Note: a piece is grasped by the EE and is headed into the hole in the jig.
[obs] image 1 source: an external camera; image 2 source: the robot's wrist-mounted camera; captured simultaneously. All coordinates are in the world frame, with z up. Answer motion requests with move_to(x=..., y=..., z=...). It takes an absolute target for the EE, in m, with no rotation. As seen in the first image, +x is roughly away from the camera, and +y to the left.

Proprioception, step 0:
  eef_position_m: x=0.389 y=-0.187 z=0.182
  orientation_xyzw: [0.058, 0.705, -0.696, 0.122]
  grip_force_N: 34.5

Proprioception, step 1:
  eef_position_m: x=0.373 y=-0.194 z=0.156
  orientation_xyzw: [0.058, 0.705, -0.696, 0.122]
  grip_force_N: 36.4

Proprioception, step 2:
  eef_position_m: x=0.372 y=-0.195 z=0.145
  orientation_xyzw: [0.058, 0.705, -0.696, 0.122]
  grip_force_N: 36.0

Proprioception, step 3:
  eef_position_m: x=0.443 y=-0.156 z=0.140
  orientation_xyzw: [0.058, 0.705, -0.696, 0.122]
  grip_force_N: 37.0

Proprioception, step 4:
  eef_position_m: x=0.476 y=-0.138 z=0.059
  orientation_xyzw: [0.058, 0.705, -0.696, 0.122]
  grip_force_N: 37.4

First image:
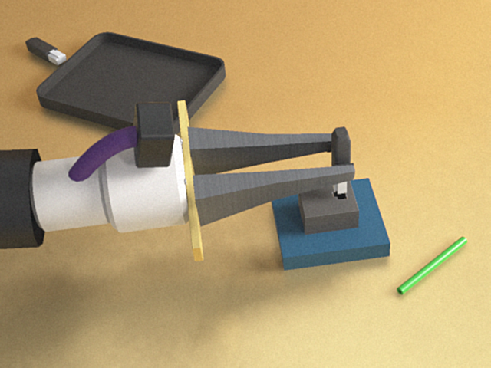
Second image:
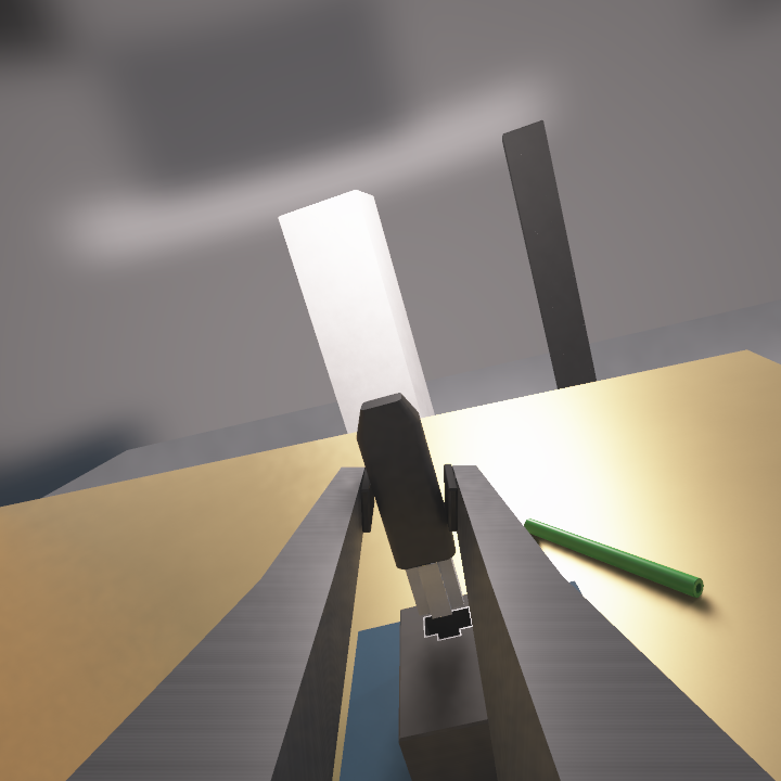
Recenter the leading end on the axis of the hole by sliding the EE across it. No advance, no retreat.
move_to(x=0.476, y=-0.138, z=0.059)
